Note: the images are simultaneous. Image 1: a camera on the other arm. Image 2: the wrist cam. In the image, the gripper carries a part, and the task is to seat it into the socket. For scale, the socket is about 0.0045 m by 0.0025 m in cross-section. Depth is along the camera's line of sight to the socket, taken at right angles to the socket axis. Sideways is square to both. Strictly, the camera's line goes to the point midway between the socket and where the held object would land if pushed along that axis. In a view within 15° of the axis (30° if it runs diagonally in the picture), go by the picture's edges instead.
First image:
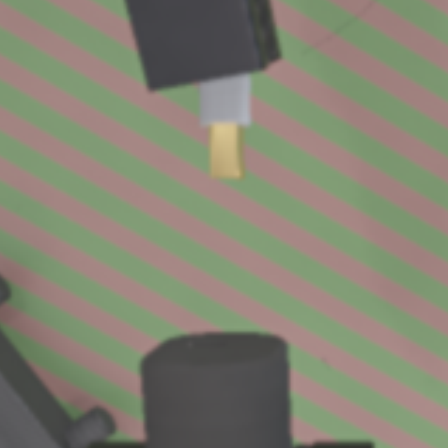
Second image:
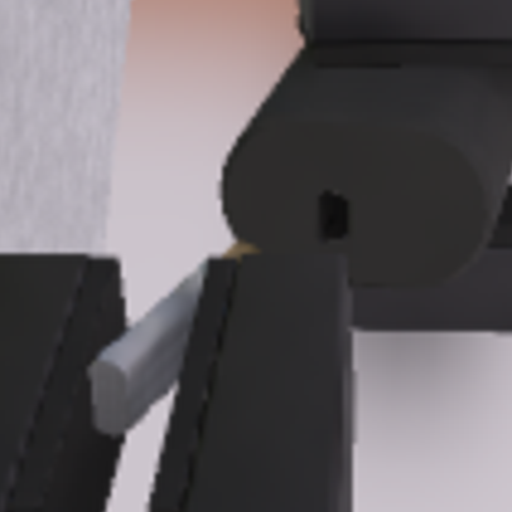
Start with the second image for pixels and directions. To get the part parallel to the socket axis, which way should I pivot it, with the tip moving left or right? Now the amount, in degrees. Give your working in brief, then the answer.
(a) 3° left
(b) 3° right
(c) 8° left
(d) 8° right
Tip at [249, 265]
20 mm back along its center line: [145, 364]
If it were straight, that would be at [187, 370]
The difference has a component of 40.3 px left
At about 14.53 px/mm, that's 40.3 / 14.53 = 2.8 mm
Its back end leans asin(2.8 / 20) = 8° that way, so its tip points right
Final answer: c
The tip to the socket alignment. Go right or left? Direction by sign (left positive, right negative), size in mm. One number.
-4.1
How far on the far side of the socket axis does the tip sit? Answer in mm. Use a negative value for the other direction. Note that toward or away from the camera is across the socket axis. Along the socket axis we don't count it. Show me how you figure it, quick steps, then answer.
The second image: tip at [249, 265], socket at [333, 217]
The first image: tip at [226, 178], socket at [208, 344]
Let g be the gap along the axis, d the offset away from the second image's camera, and s the offset to the right in the second image
s ≈ -4.1 mm
In the second image it looks 6.3 mm out along the axis: 0.39 g + 0.92 d + 0.03 s = 6.3
In the first image it looks 18.7 mm out along the axis: 0.99 g + 0.1 d - 0.13 s = 18.7
Solving: g = 18.4 mm, d = -0.8 mm
Final answer: -0.8
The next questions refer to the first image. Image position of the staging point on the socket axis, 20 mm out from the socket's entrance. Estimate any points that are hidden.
[197, 165]
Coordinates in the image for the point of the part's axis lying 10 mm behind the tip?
[224, 87]
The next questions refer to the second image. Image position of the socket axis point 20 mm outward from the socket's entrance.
[286, 306]
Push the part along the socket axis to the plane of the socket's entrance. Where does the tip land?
[296, 186]
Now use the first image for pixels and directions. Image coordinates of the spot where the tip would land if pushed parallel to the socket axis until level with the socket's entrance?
[234, 339]
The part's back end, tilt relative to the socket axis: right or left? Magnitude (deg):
right, 2°
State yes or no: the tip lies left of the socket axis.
no
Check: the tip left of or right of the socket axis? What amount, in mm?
right, 3.1 mm
